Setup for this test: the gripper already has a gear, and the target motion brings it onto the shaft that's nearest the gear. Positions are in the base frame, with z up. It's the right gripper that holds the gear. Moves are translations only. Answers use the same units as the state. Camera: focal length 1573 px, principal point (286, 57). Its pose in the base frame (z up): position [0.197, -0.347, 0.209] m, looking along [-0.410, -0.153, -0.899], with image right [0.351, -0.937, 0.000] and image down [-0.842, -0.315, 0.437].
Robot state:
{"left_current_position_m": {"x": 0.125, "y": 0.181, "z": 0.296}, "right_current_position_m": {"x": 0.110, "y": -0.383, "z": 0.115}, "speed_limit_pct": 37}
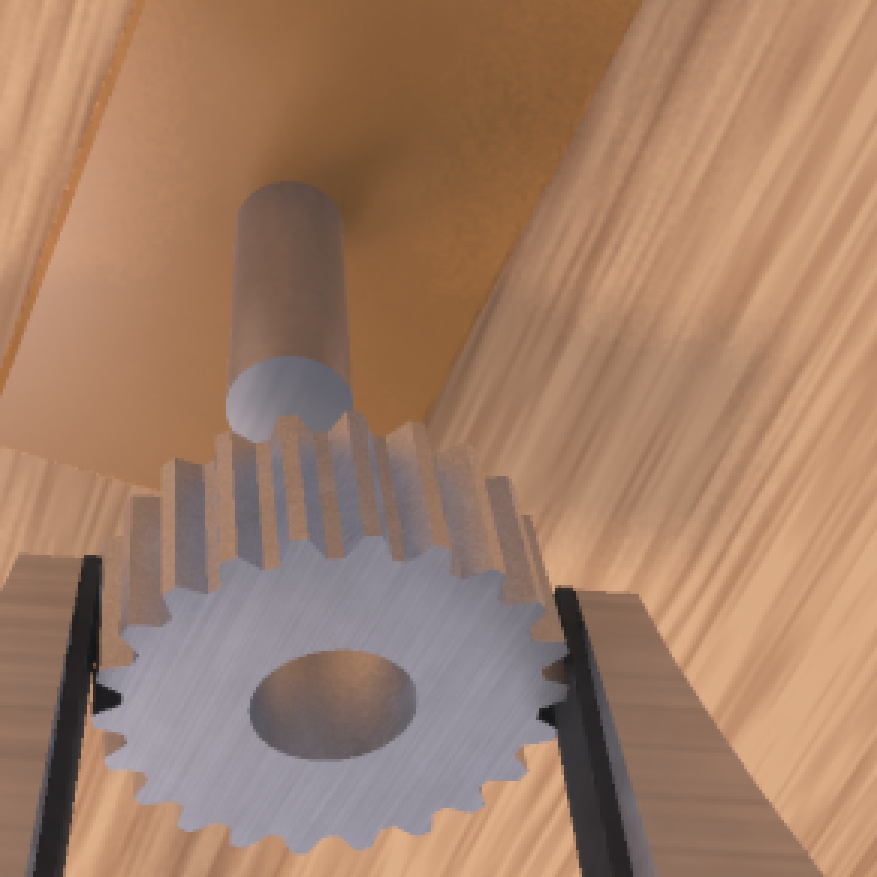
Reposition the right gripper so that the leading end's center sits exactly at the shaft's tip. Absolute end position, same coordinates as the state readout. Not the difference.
{"x": 0.109, "y": -0.381, "z": 0.094}
